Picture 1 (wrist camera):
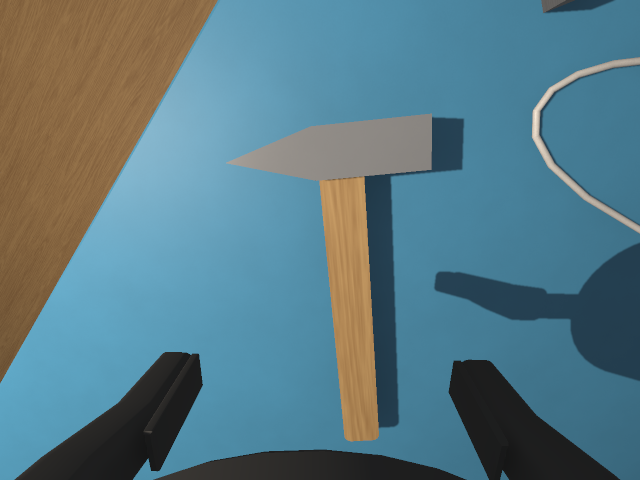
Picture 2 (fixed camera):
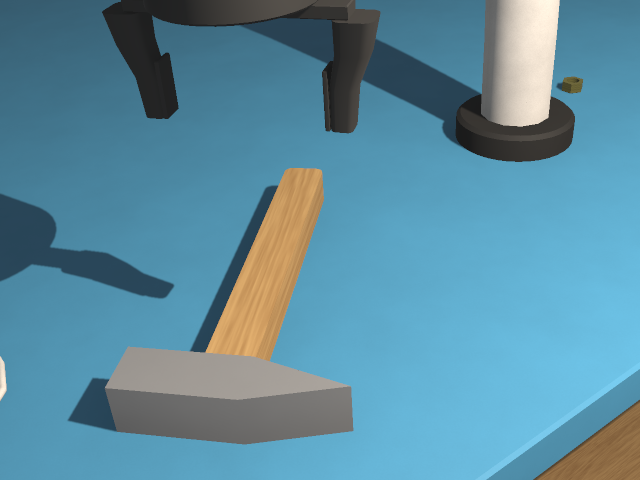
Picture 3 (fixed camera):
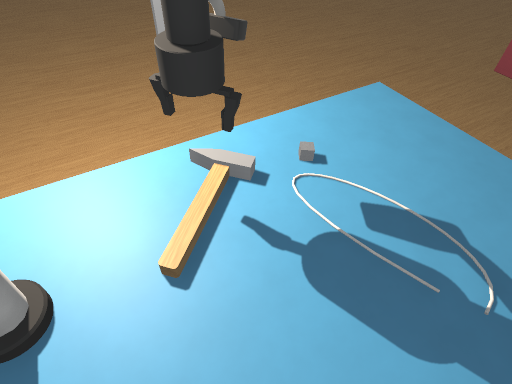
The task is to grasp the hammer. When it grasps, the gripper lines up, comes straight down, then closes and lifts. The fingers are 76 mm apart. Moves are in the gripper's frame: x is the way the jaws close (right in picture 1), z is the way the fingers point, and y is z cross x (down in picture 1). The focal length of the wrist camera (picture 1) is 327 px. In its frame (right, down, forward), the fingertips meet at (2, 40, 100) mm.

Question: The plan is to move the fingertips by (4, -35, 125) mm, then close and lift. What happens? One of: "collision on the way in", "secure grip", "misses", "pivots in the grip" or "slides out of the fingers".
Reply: secure grip
